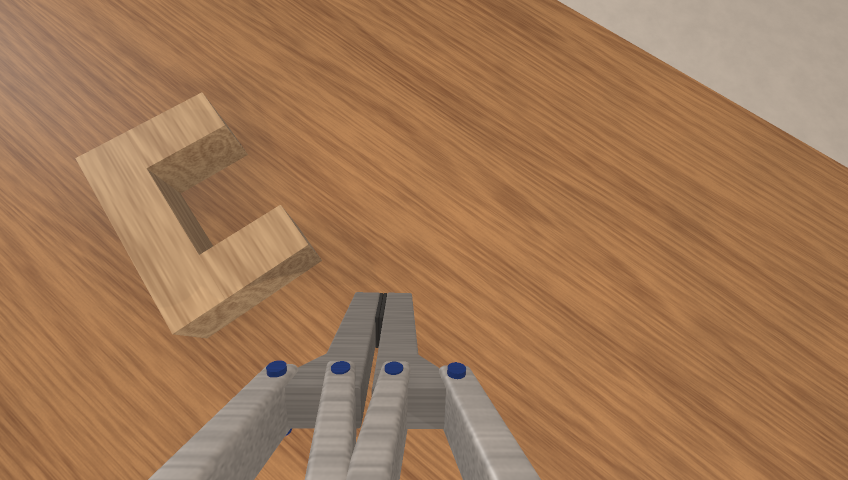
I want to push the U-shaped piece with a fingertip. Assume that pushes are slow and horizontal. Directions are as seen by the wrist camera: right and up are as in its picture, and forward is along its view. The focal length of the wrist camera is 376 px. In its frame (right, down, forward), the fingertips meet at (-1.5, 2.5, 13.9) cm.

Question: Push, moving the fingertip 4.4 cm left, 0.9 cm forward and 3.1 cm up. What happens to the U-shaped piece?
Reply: It slides, and turns counterclockwise by about 10° (seen from above).

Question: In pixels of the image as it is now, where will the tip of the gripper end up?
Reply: (274, 223)

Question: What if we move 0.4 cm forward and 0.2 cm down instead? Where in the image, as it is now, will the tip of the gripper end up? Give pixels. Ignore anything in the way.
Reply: (384, 310)

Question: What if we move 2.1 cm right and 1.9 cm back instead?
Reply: (443, 317)
